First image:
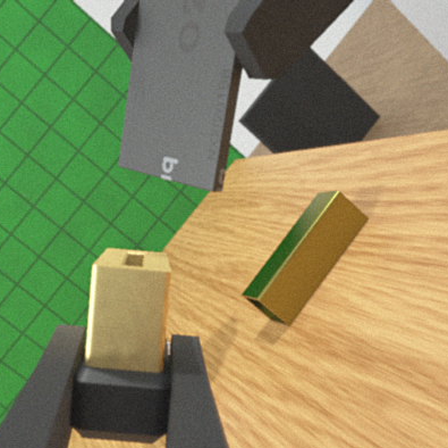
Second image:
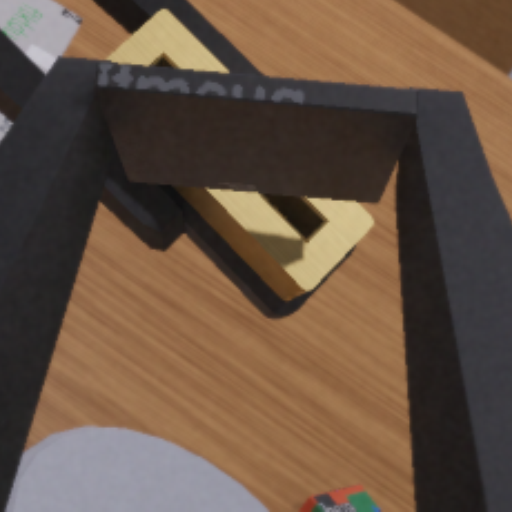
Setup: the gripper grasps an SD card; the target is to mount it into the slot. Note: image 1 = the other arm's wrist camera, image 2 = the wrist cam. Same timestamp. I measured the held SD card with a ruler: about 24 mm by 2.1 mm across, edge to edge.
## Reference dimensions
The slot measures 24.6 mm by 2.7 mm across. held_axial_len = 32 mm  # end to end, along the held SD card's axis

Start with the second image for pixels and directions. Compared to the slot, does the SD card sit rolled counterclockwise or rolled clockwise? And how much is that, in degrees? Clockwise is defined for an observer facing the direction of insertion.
counterclockwise, 39°
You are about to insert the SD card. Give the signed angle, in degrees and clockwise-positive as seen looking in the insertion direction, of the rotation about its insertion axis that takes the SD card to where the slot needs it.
+39°
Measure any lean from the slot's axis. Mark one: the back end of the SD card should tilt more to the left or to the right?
right
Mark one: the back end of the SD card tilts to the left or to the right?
left
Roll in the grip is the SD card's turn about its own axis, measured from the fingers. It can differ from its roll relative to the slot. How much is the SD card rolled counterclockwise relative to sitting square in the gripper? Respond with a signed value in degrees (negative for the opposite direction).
0
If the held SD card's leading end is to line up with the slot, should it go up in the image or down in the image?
up
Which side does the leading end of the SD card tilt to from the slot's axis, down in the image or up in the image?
down
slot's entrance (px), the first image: (134, 258)
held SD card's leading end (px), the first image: (166, 178)
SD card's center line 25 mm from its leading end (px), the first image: (190, 16)
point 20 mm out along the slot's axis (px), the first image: (145, 129)
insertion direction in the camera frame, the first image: [-0.09, 0.99, 0.11]
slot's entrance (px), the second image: (234, 146)
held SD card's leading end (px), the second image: (254, 182)
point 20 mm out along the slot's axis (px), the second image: (260, 105)
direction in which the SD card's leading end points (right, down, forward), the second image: [-0.01, 0.36, 0.93]
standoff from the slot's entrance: 1.29 cm
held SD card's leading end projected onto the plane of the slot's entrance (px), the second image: (237, 202)
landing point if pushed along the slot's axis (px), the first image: (159, 258)
